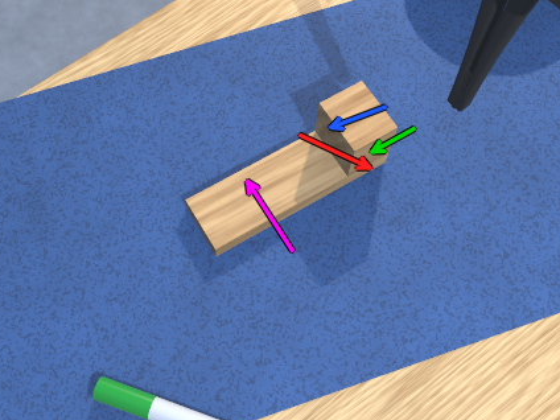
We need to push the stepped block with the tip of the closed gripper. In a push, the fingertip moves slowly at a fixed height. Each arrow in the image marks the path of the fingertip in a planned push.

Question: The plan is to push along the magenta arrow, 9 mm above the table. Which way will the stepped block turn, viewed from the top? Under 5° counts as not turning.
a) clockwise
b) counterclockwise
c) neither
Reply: a
